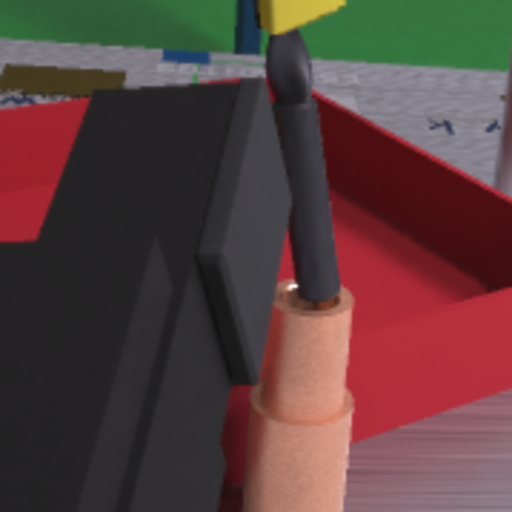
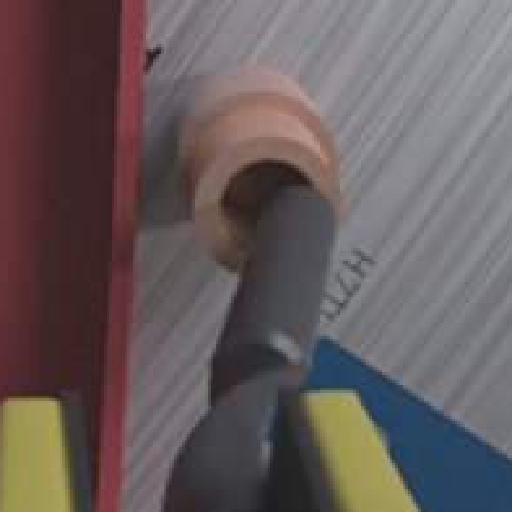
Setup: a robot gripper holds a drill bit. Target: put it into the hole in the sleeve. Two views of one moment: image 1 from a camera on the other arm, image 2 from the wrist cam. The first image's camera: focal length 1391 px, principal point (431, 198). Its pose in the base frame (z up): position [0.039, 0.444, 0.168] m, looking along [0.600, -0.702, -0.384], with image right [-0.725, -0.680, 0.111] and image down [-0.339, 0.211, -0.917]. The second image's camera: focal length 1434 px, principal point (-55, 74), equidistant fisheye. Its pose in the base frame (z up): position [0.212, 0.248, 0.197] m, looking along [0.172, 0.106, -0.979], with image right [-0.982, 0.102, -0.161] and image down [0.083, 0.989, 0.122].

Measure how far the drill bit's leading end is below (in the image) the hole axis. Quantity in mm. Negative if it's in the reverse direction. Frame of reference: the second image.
0.6
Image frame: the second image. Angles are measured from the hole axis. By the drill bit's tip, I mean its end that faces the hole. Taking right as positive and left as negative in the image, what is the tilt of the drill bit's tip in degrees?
9°
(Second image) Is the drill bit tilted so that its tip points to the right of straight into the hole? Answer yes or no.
yes
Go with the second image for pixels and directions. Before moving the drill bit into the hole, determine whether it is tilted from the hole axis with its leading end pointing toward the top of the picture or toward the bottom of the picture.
Up
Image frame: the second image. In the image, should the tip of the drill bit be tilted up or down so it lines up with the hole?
down
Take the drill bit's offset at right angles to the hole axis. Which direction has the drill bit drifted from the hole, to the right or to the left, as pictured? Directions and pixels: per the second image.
It has drifted to the right.
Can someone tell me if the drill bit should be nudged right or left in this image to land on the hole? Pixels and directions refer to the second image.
It should be nudged left.
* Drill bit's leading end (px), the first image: (319, 295)
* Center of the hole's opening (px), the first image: (310, 297)
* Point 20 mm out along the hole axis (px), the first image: (319, 198)
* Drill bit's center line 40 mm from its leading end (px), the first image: (290, 85)
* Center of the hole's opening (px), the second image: (268, 210)
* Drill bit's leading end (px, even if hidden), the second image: (299, 219)
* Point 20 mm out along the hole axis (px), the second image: (281, 256)
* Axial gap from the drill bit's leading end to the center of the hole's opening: 2.0 mm
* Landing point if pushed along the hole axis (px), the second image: (298, 215)
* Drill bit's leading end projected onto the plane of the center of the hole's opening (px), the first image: (318, 304)
